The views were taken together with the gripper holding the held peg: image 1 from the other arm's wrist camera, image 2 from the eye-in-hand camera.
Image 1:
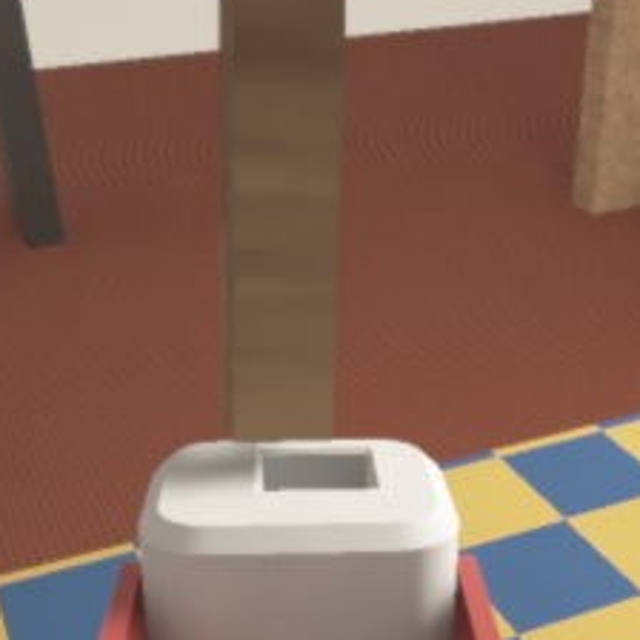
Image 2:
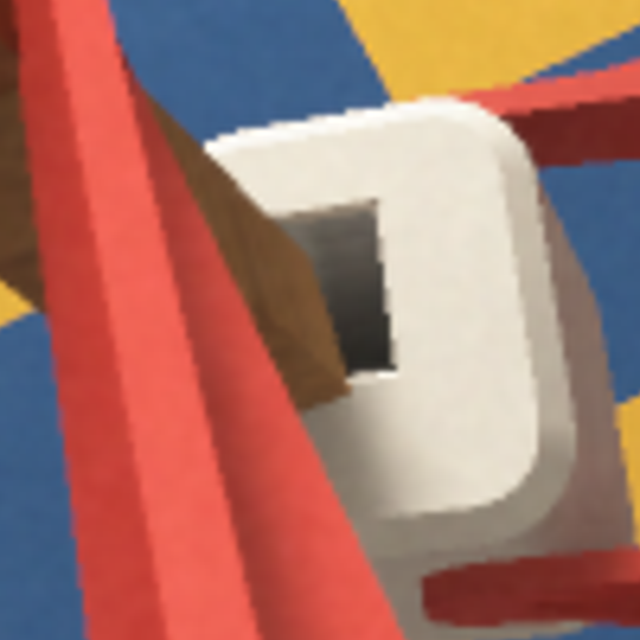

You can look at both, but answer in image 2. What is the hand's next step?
Swing the held peg's tail end 5° right, pivoting on its tip. Turn it 12° clockwise, as seen from its tail end. Move the held peg 3 mm right and 5 mm up in the image. Then push it straight in.
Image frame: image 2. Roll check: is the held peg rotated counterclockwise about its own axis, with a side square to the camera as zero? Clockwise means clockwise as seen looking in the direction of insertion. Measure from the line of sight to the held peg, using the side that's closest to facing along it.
no
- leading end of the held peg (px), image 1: [274, 430]
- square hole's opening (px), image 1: [316, 467]
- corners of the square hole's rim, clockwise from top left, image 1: [262, 450], [366, 449], [374, 487], [260, 488]
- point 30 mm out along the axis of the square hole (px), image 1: [313, 214]
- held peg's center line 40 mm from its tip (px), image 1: [279, 77]
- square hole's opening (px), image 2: [302, 298]
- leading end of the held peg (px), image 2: [262, 350]
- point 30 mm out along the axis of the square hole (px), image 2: [201, 174]
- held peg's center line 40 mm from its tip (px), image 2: [59, 169]
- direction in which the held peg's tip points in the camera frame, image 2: [0.42, 0.47, 0.78]
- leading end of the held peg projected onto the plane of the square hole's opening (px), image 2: [275, 364]
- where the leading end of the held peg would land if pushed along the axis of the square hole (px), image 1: [275, 460]
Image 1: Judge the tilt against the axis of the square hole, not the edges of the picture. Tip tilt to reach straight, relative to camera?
5° away from the camera.
